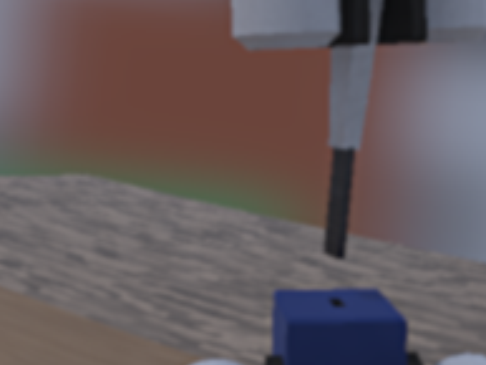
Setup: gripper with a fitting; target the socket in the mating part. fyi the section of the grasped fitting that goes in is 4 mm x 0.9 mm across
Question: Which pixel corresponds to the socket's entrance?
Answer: (336, 302)
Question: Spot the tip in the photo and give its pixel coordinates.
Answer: (333, 256)
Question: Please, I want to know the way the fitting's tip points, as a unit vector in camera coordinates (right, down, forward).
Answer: [-0.09, 1.00, -0.04]
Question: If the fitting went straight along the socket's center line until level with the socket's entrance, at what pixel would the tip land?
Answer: (332, 297)
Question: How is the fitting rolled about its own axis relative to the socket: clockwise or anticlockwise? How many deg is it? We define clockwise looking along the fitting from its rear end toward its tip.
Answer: Can't tell exactly from this view: somewhere between 8° anticlockwise and 40° anticlockwise. A closer look or another angle would help.
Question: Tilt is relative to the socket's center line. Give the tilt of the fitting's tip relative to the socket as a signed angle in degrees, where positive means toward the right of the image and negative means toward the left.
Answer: -4°
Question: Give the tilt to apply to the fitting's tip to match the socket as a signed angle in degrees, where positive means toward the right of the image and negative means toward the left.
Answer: +4°
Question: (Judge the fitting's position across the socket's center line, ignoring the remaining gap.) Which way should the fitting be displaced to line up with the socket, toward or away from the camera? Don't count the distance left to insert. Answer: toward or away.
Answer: toward
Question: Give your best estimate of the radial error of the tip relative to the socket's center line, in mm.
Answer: 2.5 mm
